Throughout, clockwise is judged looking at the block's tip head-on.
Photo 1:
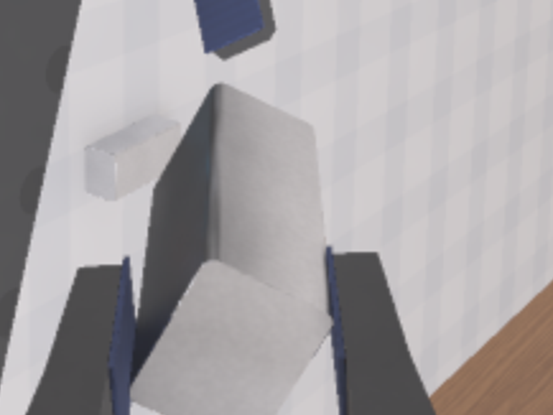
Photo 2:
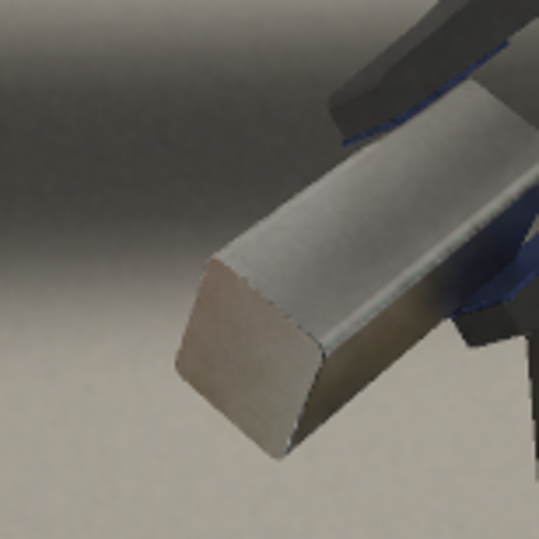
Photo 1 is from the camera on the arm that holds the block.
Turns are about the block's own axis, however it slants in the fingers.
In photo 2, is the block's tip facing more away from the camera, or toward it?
toward
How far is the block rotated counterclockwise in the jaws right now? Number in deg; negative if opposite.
31
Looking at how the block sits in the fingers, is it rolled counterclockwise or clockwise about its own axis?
counterclockwise
